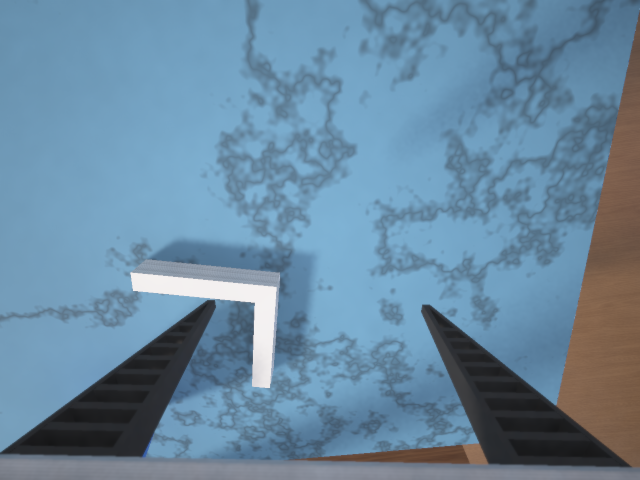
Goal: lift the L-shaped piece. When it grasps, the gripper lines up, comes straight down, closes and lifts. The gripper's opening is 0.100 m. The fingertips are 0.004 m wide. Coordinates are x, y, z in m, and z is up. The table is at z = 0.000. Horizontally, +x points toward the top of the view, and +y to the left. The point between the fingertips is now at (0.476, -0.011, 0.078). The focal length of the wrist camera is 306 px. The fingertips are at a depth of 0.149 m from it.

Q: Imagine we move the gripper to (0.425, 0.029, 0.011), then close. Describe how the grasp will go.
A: It's held firmly, and lifts cleanly.

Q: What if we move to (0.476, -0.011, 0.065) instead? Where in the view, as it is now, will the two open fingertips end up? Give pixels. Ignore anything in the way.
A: (223, 289) and (414, 293)

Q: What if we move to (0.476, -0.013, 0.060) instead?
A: (230, 284) and (415, 288)

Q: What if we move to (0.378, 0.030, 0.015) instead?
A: (205, 360) and (331, 363)

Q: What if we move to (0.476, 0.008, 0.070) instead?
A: (184, 294) and (381, 298)
